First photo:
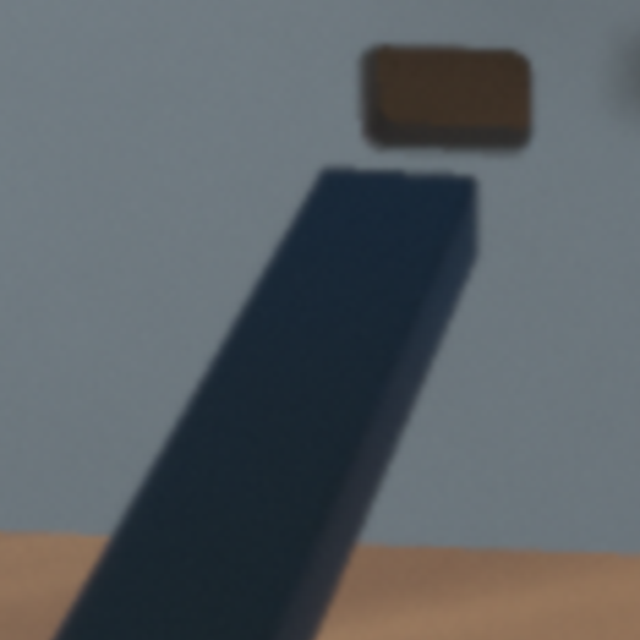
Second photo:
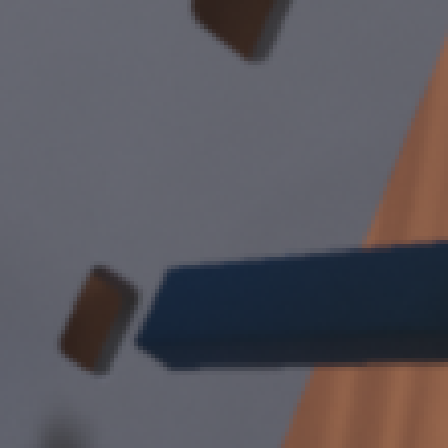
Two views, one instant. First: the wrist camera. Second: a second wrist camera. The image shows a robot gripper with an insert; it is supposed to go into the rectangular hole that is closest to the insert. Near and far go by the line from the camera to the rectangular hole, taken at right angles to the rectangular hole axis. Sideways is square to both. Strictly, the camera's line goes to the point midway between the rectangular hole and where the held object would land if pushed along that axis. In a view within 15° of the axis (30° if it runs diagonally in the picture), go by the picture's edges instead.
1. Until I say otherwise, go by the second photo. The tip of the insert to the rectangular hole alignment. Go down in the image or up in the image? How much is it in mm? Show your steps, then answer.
Tip at (171, 318), rectangular hole at (101, 322)
Gap along the axis ≈ 11.4 mm
Pushed straight in, it lands at (96, 322)
Its miss has a component of 0.3 px up in the image
Scale that way ≈ 11.21 px/mm
Offset = 0.3 / 11.21 = 0.0 mm
Final answer: 0.0 mm
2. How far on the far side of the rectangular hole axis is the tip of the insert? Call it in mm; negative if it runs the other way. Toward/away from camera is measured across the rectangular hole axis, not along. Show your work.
The second photo: tip at (171, 318), rectangular hole at (101, 322)
The first photo: tip at (398, 215), rectangular hole at (447, 100)
Let g be the gap along the axis, d the offset away from the second photo's camera, and s the offset downward in the second photo
s ≈ 0.0 mm
In the second photo it looks 6.0 mm out along the axis: 0.56 g + 0.83 d = 6.0
In the first photo it looks 5.9 mm out along the axis: 0.49 g - 0.47 d - 0.73 s = 5.9
Solving: g = 11.5 mm, d = -0.5 mm
Final answer: -0.5
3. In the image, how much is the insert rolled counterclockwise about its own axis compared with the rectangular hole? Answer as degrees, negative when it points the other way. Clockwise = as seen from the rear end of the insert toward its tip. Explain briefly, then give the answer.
Across its tip, its midline runs from (153, 358) to (190, 278)
Matched to the rectangular hole, that would run from (154, 359) to (189, 277)
So it's rolled about 1° clockwise
Final answer: -1
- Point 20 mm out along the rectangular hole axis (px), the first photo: (345, 299)
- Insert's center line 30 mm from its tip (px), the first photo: (197, 621)
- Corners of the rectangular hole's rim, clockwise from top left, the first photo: (361, 46), (531, 52), (533, 154), (365, 148)
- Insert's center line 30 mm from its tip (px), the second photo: (412, 303)
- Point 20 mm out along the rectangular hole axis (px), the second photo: (239, 315)
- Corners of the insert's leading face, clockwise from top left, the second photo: (169, 263), (210, 292), (174, 373), (132, 344)
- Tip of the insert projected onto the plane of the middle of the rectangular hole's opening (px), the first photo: (452, 108)
